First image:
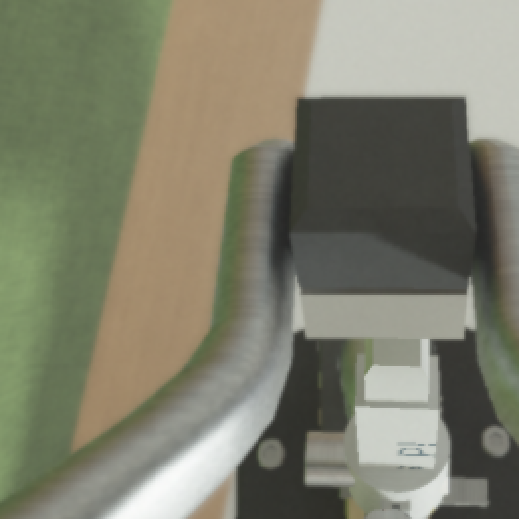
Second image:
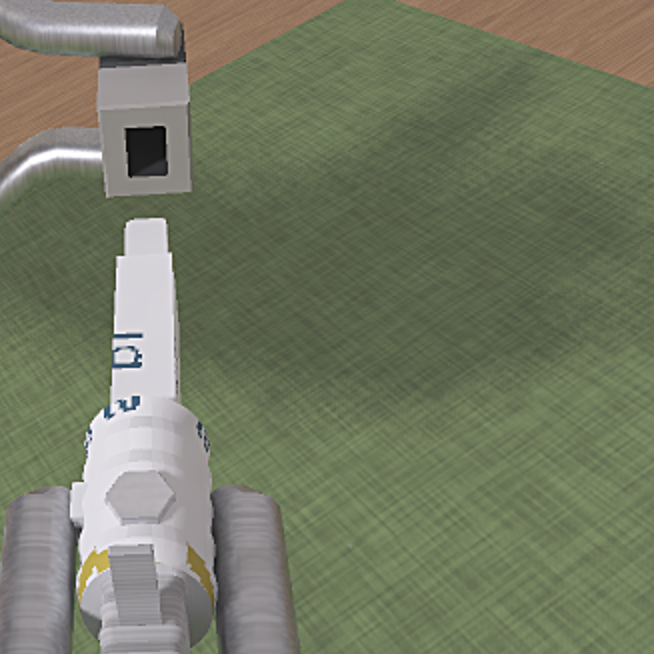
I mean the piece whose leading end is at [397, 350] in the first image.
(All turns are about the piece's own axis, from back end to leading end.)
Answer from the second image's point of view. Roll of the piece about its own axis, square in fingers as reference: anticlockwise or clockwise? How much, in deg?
5° anticlockwise
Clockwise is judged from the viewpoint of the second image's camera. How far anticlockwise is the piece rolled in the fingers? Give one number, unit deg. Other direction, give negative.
+5
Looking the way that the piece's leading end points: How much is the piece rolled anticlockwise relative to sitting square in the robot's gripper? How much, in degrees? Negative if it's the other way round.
+5
